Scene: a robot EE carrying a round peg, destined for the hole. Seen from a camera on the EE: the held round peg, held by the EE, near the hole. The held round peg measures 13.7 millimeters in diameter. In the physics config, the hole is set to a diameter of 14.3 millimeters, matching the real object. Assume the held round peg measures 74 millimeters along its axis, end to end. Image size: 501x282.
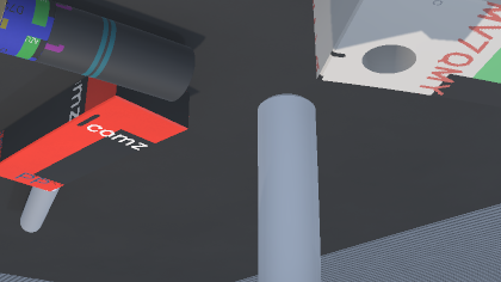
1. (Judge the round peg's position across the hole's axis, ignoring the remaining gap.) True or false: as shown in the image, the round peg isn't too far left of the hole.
False
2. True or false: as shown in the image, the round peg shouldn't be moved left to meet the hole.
True
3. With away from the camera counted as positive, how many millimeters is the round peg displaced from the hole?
-9 mm
